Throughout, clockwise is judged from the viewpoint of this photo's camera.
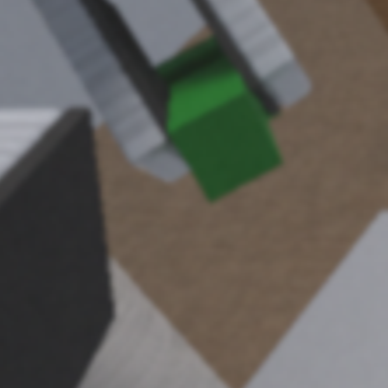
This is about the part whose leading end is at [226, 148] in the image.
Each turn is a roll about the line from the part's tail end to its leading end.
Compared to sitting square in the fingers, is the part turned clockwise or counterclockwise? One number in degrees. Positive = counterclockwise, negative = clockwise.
-5
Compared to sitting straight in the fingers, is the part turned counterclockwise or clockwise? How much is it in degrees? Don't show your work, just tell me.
5° clockwise
